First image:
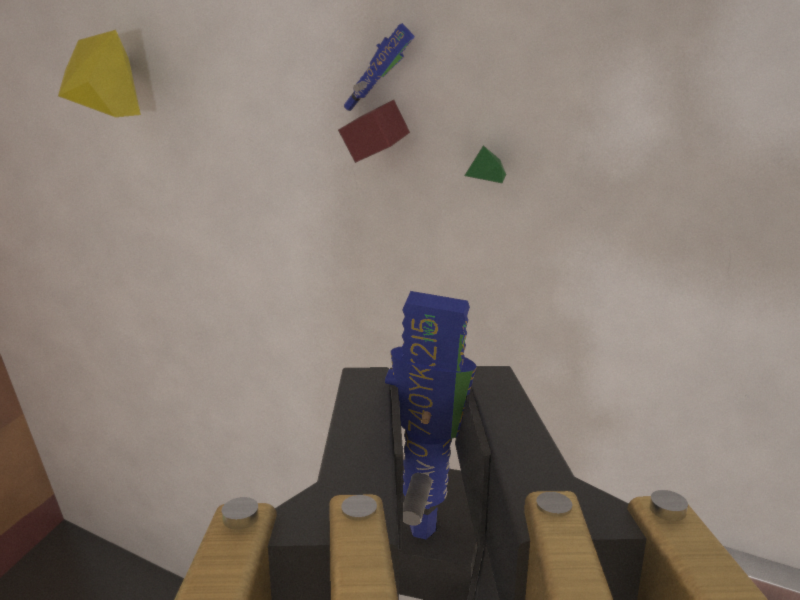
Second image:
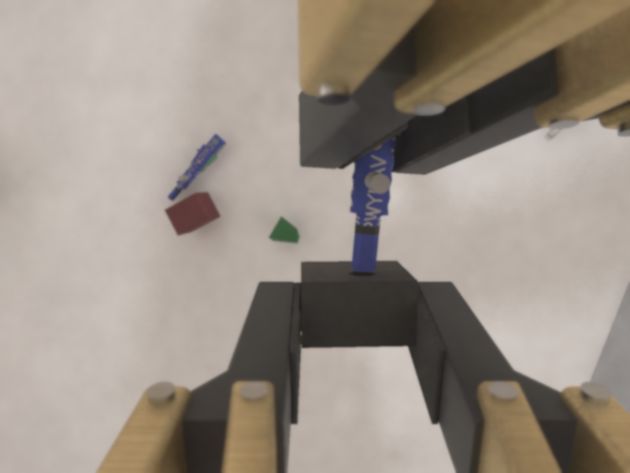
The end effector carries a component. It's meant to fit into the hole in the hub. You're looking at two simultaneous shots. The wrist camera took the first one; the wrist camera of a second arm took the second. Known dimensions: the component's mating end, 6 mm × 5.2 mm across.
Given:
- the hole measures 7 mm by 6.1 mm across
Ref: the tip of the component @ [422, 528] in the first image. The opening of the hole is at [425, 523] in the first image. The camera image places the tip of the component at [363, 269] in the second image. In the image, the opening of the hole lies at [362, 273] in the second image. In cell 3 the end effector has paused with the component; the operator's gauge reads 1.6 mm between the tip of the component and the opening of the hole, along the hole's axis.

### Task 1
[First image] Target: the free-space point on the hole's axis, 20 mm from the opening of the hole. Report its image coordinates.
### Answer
[422, 462]

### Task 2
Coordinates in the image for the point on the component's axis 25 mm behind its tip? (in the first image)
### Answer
[427, 454]

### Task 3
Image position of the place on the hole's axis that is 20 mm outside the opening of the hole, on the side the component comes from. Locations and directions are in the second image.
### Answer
[362, 193]

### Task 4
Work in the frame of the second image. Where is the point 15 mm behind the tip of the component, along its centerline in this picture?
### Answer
[369, 208]

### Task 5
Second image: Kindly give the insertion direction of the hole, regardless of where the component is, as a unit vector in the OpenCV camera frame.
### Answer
[0.01, 0.99, 0.13]

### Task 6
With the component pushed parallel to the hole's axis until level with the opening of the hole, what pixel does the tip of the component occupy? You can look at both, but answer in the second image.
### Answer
[363, 275]

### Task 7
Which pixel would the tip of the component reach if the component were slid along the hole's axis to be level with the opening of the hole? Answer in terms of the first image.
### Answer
[422, 533]

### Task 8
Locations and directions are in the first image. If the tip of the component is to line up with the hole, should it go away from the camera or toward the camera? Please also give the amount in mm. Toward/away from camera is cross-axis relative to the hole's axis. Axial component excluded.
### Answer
2.6 mm away

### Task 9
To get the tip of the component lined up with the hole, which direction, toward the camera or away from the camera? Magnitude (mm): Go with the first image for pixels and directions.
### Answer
2.6 mm away

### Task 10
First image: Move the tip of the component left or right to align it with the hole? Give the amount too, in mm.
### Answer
0.8 mm right

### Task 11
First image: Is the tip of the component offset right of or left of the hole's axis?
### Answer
Left

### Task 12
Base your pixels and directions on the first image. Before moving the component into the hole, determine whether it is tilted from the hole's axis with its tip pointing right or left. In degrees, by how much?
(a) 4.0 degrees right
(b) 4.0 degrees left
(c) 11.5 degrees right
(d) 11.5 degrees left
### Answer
b

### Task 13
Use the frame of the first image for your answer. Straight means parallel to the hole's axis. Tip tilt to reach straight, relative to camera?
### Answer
3.3° toward the camera.

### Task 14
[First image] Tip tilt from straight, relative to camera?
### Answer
3.3° away from the camera.

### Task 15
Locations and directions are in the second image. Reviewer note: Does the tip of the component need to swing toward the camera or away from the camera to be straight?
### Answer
The tip needs to swing 1.5° toward the camera.

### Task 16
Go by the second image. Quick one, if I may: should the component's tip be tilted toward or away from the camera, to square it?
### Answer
Toward

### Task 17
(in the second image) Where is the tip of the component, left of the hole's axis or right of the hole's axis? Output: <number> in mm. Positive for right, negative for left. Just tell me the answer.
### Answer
0.3

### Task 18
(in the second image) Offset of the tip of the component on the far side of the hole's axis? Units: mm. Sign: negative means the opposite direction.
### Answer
-2.7
